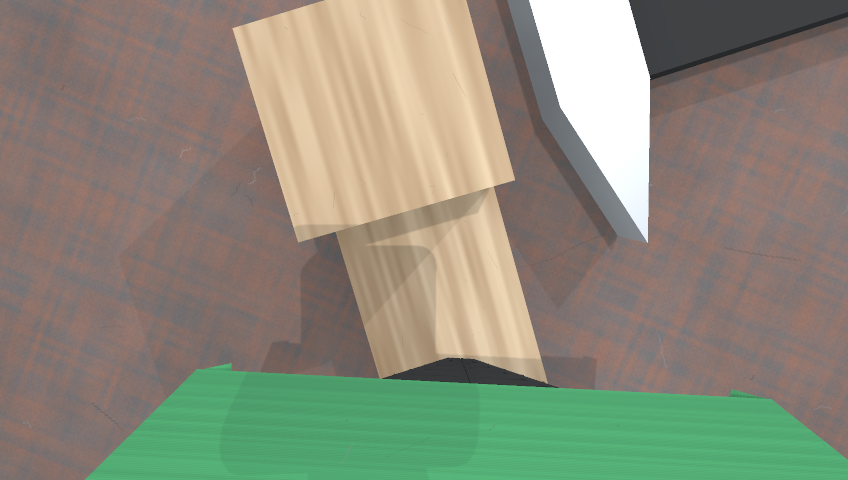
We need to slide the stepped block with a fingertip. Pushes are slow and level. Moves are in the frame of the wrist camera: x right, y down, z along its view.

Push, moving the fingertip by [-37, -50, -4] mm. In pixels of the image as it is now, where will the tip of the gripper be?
[325, 189]

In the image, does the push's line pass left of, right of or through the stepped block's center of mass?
Left of it

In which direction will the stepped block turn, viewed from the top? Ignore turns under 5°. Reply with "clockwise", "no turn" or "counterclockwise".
clockwise

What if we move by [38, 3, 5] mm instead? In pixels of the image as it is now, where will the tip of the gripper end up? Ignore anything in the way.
[589, 374]
